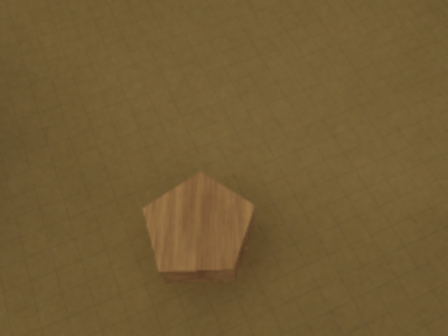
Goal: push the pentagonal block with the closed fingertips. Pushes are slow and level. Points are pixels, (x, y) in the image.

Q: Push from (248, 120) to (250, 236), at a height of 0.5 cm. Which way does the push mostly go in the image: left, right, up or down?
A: down

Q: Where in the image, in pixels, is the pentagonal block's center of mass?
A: (200, 231)

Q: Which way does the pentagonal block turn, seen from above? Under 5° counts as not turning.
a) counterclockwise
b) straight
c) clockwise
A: c
